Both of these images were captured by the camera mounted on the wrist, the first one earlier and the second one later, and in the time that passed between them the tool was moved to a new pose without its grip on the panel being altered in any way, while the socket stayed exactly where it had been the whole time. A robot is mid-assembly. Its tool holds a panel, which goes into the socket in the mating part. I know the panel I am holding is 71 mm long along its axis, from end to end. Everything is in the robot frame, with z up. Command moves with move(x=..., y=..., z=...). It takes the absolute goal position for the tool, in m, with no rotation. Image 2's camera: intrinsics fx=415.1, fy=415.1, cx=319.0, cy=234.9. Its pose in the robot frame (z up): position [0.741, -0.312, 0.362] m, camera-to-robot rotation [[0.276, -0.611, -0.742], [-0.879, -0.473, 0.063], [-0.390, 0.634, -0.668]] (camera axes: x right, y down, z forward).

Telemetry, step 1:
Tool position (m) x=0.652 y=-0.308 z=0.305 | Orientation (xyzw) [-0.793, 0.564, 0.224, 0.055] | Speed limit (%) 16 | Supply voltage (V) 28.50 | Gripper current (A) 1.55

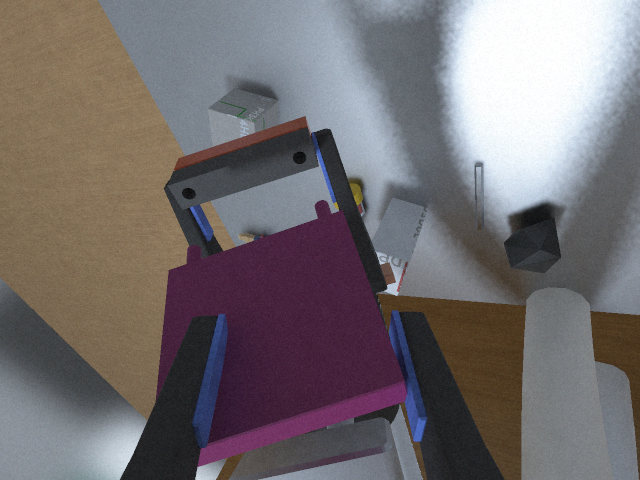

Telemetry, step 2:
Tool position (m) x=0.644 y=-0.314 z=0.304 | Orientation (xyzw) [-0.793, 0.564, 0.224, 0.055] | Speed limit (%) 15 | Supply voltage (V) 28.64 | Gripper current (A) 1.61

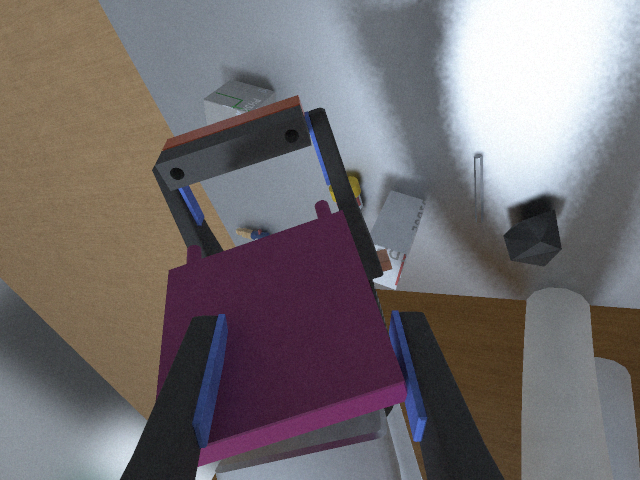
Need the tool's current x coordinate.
0.644

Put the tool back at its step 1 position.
move(x=0.652, y=-0.308, z=0.305)
